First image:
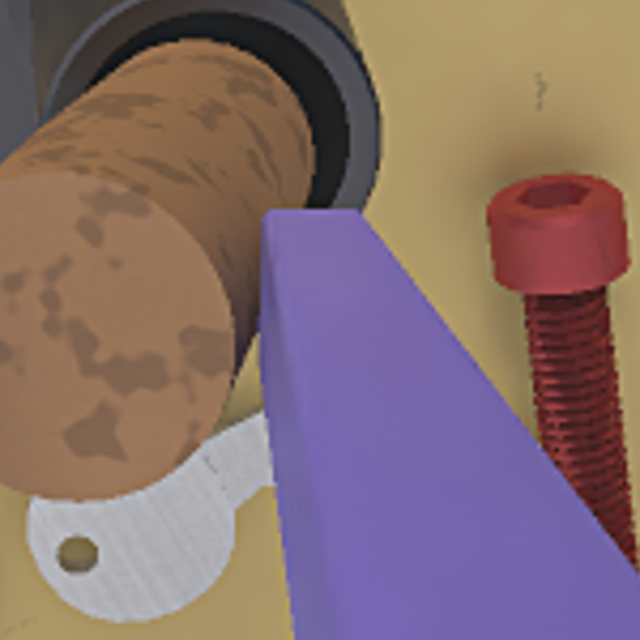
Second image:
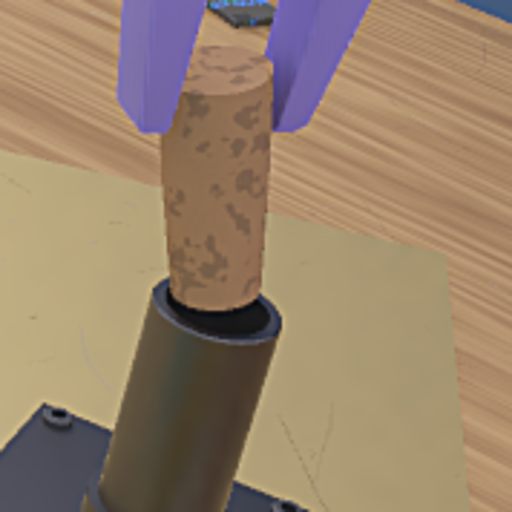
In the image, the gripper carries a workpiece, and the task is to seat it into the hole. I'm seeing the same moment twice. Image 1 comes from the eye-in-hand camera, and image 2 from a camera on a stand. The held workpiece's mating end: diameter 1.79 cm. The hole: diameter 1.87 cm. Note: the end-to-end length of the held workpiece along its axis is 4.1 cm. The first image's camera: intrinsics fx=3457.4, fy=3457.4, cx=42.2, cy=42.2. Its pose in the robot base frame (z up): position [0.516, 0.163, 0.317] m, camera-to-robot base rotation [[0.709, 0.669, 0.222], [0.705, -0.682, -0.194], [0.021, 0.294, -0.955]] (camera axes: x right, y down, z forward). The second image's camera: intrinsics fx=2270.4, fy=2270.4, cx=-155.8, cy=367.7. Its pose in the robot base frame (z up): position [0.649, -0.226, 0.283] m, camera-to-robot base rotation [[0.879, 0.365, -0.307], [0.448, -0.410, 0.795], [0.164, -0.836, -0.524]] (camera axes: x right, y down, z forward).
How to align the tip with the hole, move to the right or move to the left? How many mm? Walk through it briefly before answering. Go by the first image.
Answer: Tip at (198, 154), hole at (211, 144)
Gap along the axis ≈ 3.6 mm
Pushed straight in, it lands at (194, 136)
Its miss has a component of 15.2 px to the left
Scale that way ≈ 14.87 px/mm
Offset = 15.2 / 14.87 = 1.0 mm
Answer: Right, 1.0 mm

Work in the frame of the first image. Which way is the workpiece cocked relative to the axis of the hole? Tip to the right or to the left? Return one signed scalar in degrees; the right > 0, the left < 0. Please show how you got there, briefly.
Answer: Tip at (198, 154)
30 mm back along its center line: (106, 281)
If it were straight, that would be at (231, 322)
The difference has a component of 114.0 px to the left
At about 17.24 px/mm, that's 114.0 / 17.24 = 6.6 mm
Its back end leans asin(6.6 / 30) = 13° that way, so its tip points to the right
Answer: +13

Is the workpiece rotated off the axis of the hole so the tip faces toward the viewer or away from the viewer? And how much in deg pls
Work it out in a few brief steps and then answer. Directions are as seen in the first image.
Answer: Tip at (198, 154)
30 mm back along its center line: (106, 281)
If it were straight, that would be at (231, 322)
The difference has a component of 58.3 px toward the viewer
At about 16.07 px/mm, that's 58.3 / 16.07 = 3.6 mm
Its back end leans asin(3.6 / 30) = 7° that way, so its tip points away from the viewer
Answer: Away, 7°

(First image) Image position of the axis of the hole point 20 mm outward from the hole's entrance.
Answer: (233, 248)

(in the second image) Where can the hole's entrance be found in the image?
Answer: (217, 306)

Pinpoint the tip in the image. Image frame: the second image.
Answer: (215, 287)

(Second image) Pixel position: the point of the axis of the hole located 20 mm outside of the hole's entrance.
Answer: (247, 205)

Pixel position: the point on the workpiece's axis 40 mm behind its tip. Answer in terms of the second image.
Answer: (215, 76)

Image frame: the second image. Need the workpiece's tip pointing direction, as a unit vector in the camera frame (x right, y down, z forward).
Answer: [0.09, 0.84, 0.53]

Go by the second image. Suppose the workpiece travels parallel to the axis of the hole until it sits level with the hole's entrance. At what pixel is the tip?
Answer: (210, 304)

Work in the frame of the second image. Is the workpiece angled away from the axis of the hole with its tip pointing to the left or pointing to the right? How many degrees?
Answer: Right, 14°
